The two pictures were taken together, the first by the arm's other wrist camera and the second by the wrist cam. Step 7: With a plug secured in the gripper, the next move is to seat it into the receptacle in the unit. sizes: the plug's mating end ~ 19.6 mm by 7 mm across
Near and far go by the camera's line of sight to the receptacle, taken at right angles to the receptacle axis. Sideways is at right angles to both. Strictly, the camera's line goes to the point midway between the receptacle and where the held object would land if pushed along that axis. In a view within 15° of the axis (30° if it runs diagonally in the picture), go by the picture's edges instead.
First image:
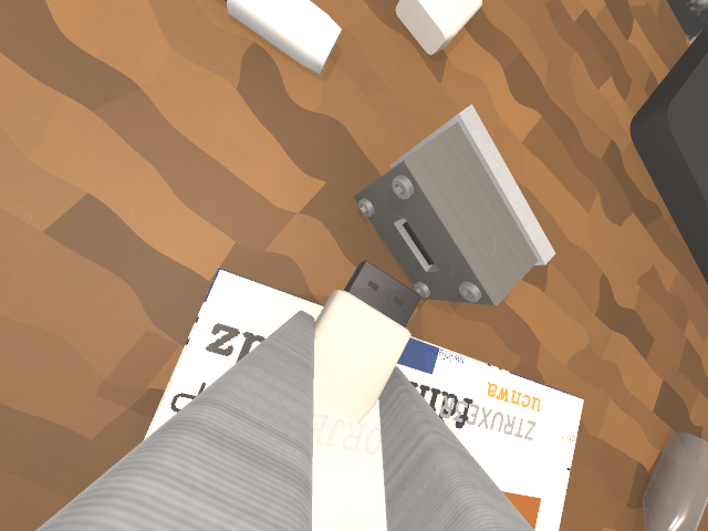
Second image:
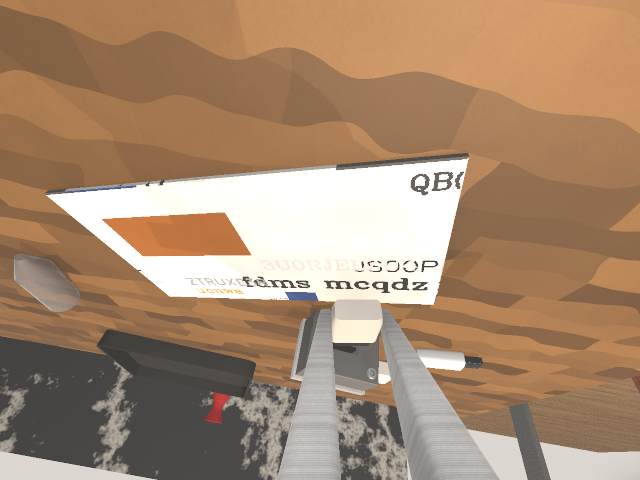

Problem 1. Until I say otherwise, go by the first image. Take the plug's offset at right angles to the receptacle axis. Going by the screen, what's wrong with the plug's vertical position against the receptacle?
It's low
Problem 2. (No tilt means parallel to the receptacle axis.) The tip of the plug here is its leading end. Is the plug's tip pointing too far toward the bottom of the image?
No
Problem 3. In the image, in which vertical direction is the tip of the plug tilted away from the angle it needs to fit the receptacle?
Up
